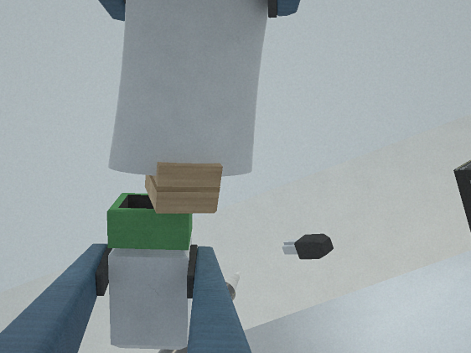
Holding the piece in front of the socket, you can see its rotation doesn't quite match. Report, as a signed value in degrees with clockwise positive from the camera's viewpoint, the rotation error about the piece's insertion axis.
-17 degrees

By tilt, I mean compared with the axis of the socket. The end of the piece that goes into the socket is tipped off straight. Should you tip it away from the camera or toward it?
toward

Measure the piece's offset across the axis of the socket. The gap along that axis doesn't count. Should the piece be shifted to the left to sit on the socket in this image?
Yes

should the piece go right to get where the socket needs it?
no

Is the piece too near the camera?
Yes

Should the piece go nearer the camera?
No

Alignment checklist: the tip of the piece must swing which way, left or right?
right

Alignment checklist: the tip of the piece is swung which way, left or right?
left
